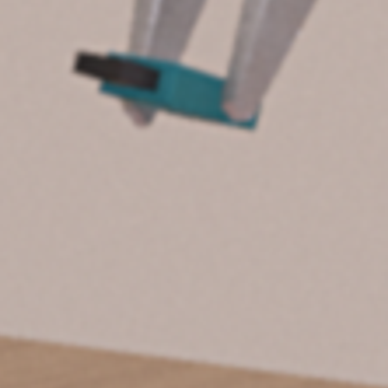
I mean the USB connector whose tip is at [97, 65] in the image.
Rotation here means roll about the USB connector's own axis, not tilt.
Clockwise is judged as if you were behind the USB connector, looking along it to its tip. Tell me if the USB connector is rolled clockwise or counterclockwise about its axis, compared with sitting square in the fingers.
counterclockwise
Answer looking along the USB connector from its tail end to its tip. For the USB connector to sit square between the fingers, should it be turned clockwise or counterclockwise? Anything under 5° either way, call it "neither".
clockwise
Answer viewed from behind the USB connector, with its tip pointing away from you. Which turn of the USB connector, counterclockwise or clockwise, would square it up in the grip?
clockwise
